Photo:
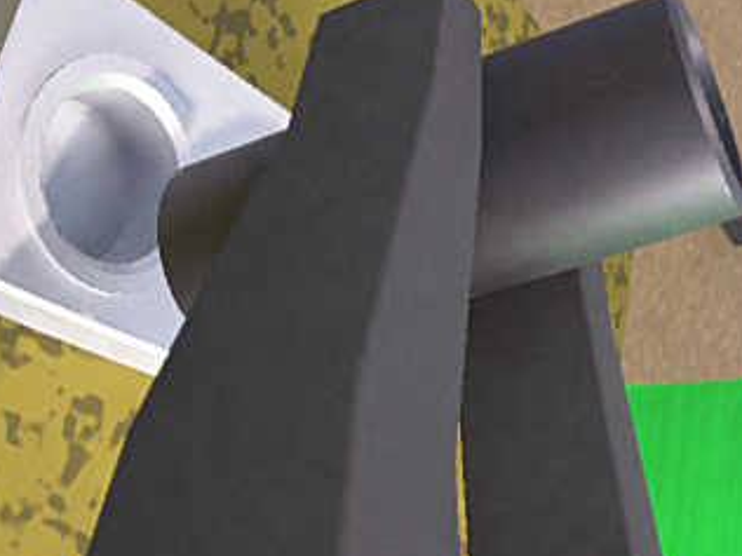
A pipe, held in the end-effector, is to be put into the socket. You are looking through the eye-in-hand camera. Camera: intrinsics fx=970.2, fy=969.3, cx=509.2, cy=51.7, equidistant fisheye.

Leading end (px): (223, 258)
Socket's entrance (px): (121, 173)
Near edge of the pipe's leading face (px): (162, 267)
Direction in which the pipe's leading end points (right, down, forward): [-0.91, 0.33, 0.26]
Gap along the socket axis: 22.8 mm
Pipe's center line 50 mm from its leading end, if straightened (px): (515, 231)
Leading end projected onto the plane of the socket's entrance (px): (129, 265)
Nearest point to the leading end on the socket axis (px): (213, 157)
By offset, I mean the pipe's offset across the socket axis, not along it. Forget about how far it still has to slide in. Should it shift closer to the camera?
No
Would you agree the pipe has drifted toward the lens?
Yes
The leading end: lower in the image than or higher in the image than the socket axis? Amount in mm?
Lower, 15.3 mm
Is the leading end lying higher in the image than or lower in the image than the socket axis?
Lower
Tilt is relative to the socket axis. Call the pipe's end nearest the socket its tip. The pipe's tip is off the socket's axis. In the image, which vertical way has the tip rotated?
Down
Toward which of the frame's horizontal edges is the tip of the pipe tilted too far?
Toward the bottom edge
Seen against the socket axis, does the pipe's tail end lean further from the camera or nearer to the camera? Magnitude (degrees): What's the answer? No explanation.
Further, 11 deg
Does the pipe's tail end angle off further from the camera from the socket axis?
Yes
